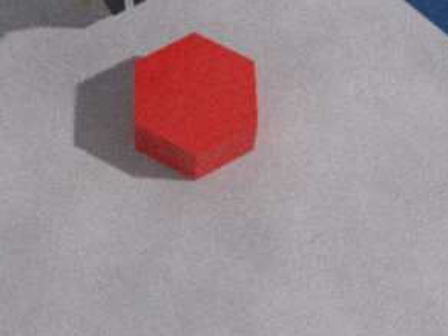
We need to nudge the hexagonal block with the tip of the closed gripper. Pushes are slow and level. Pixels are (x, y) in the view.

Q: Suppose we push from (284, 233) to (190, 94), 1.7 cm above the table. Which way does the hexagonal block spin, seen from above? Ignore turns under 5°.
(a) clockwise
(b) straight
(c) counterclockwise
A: b

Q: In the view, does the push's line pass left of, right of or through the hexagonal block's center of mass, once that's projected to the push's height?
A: Through it

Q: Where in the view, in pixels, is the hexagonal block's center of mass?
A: (194, 105)

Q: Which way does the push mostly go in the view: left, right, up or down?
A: up
